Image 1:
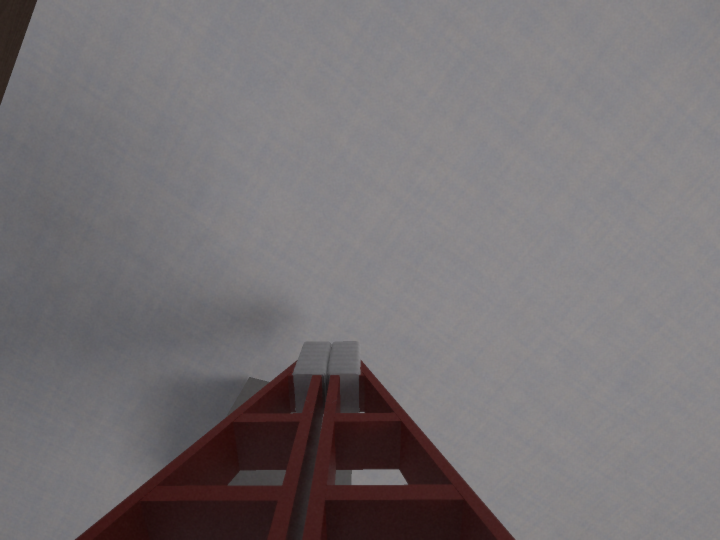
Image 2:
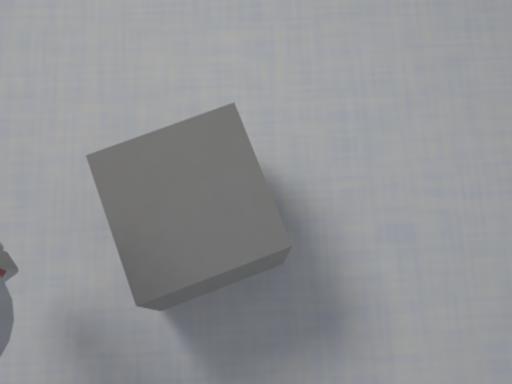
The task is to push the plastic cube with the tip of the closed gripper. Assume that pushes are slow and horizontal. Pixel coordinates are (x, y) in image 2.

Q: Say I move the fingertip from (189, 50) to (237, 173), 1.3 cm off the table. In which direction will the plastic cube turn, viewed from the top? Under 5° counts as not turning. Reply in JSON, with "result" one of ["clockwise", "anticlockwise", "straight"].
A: {"result": "clockwise"}
